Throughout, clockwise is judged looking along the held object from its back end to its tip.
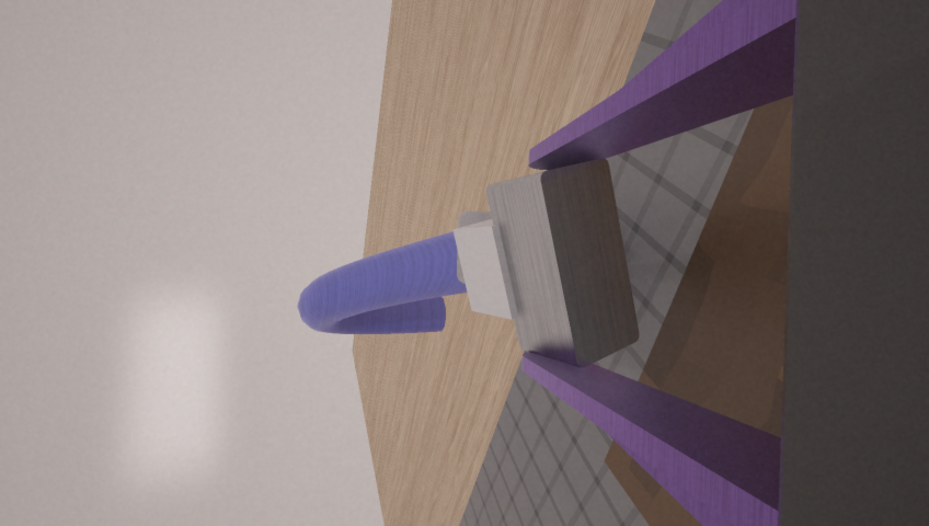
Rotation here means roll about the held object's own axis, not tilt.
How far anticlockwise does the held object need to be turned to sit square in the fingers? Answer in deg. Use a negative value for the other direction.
-17
